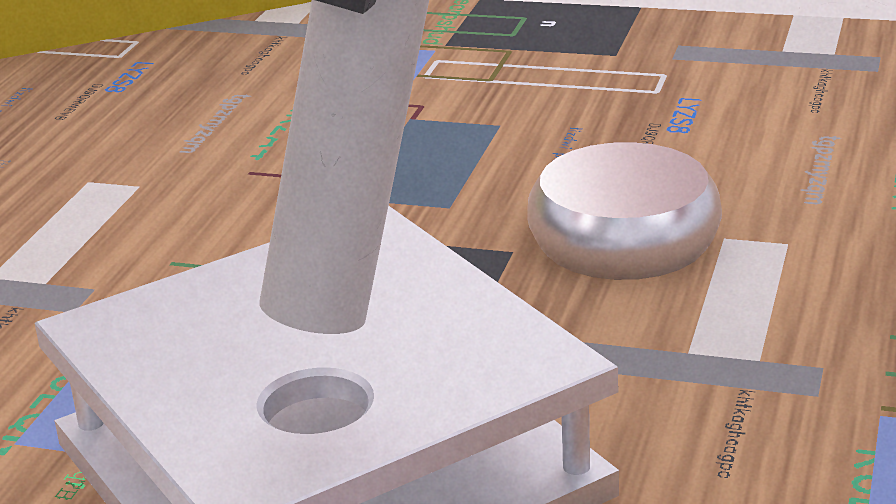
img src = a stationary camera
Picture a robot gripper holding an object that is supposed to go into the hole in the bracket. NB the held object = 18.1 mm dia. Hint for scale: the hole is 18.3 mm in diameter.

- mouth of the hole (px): (315, 399)
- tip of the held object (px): (312, 310)
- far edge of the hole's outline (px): (312, 371)
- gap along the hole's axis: 18.2 mm
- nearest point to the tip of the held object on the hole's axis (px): (305, 309)
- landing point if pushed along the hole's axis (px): (322, 401)
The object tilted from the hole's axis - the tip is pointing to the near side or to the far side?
near side
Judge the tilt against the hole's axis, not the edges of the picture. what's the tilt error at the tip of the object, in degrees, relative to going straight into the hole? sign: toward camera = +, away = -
+7°
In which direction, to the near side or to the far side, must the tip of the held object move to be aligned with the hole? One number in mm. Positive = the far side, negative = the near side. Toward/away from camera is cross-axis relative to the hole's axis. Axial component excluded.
0.7
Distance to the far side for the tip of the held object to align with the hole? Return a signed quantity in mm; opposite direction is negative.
0.7
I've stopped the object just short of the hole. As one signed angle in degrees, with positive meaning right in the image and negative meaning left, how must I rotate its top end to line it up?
-15°
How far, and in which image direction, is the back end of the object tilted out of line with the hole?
15° to the right
